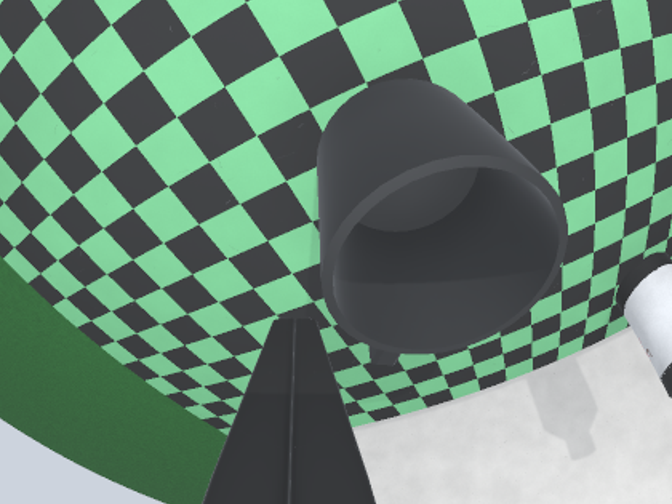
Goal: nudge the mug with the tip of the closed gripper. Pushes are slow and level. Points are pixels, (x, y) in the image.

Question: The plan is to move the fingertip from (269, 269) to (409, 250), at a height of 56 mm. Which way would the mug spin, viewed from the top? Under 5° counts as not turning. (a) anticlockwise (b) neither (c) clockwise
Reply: b

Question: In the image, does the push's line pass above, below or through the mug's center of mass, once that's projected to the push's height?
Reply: Through it

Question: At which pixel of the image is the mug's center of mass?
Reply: (415, 210)
